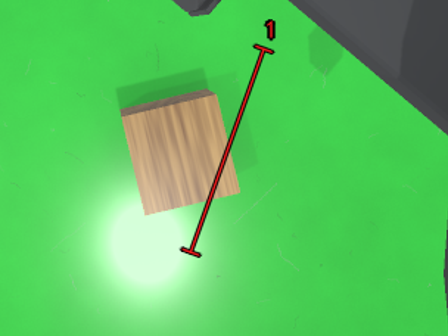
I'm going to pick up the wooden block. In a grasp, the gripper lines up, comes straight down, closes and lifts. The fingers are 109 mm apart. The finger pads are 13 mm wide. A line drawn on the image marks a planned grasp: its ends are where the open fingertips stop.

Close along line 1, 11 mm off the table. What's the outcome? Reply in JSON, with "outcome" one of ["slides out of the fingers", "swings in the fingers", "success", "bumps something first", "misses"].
{"outcome": "slides out of the fingers"}
